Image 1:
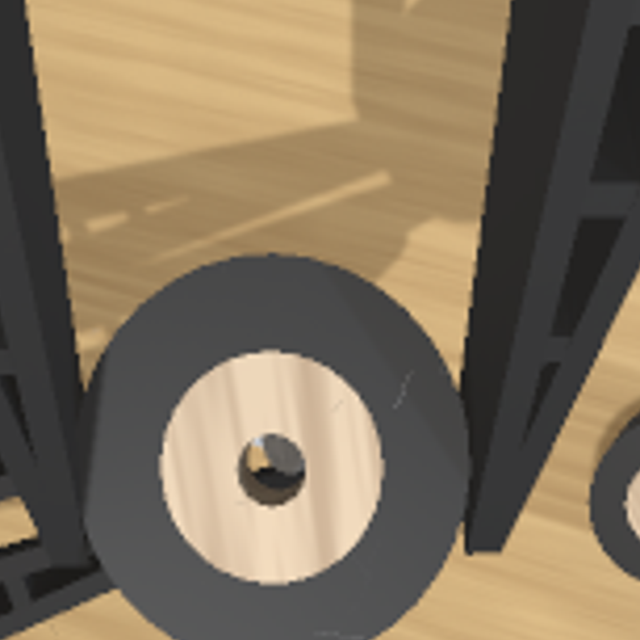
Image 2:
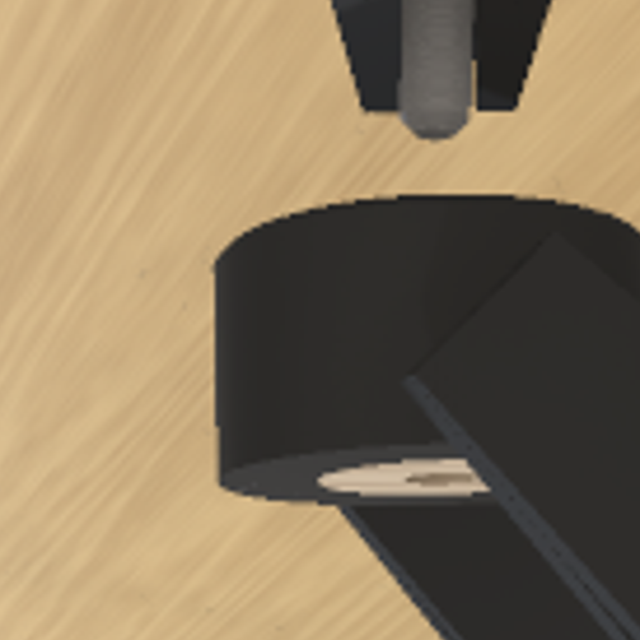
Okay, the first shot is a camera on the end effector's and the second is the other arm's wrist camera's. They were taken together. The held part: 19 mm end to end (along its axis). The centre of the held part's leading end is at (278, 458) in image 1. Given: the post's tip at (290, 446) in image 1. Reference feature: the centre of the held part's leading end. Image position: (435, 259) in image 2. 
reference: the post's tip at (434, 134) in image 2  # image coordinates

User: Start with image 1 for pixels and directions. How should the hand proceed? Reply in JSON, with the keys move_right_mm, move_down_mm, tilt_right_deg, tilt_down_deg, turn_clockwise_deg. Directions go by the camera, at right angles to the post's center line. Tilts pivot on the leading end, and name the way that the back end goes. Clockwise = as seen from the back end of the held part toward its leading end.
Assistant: {"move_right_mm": 1.7, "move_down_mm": -0.1, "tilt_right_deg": 4, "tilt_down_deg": 2, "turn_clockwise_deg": 0}
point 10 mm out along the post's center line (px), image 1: (294, 455)
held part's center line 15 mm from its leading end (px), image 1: (273, 467)
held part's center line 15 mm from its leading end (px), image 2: (441, 431)
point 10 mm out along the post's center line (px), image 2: (430, 246)
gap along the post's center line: 11.5 mm
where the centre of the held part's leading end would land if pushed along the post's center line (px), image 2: (439, 128)
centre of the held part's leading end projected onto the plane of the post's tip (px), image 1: (275, 447)

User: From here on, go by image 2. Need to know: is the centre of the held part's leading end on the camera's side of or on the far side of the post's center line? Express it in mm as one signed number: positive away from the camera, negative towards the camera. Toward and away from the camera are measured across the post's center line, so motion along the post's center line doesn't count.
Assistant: -1.7

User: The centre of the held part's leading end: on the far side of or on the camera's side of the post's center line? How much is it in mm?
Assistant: camera's side, 1.7 mm
